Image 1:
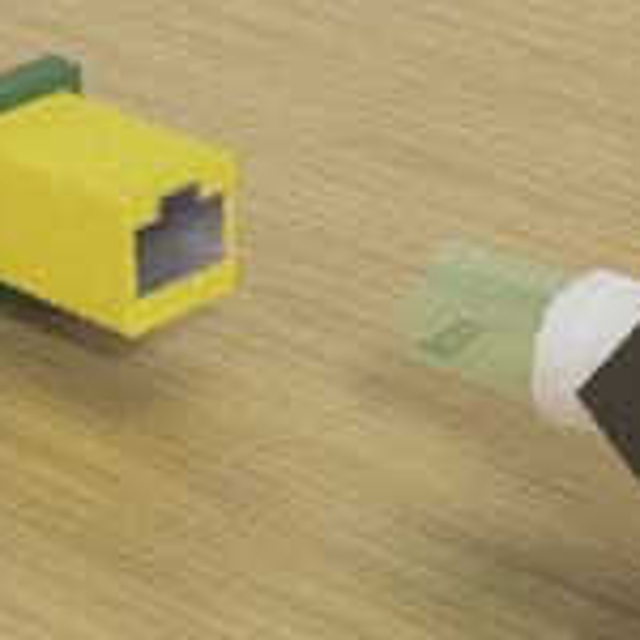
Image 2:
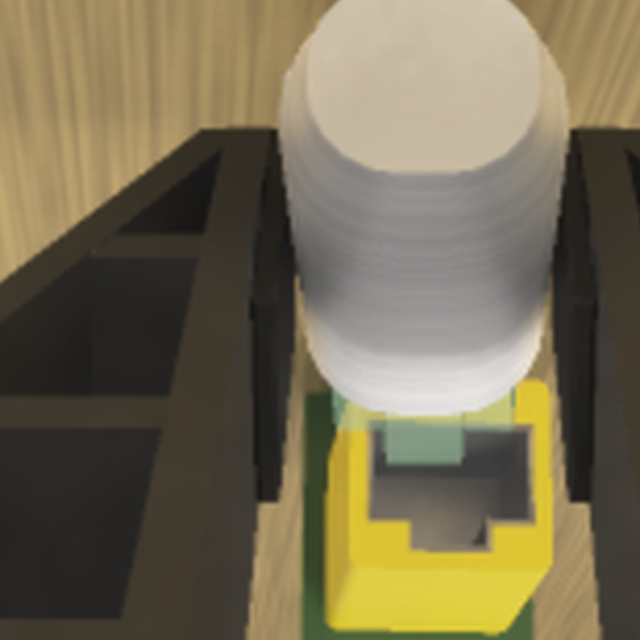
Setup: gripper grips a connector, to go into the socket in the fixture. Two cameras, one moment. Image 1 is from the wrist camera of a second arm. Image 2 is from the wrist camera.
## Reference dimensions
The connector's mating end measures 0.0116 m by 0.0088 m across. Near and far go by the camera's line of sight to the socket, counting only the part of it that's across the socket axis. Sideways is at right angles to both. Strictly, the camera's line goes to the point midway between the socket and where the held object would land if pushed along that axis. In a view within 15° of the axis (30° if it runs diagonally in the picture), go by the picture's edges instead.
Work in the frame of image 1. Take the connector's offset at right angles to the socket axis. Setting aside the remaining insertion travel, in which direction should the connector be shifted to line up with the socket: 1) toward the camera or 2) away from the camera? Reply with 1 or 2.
1
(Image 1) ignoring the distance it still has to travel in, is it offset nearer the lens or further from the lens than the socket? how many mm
further from the lens, 3.7 mm
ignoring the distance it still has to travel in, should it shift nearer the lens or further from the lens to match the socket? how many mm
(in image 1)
nearer the lens, 3.7 mm
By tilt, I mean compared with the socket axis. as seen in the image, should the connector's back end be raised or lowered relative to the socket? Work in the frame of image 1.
it should be lowered.
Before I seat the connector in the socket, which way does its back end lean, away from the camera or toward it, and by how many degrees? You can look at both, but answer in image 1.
Away from the camera, by 5 degrees.
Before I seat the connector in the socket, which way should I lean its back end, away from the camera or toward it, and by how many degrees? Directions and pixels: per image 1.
Toward the camera, by 5 degrees.
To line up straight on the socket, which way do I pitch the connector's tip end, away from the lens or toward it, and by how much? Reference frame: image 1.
Away from the lens, 5°
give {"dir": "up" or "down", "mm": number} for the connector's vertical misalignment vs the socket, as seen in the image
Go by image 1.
{"dir": "up", "mm": 3.9}
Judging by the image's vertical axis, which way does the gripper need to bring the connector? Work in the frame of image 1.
Down
